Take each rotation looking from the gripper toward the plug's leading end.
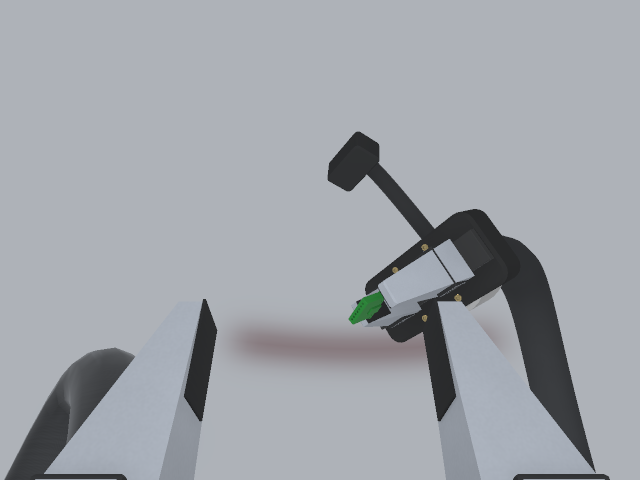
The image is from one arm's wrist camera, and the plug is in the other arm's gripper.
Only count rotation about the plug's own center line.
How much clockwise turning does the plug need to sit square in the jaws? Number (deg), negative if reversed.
-14.8

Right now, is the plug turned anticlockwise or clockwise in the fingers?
clockwise
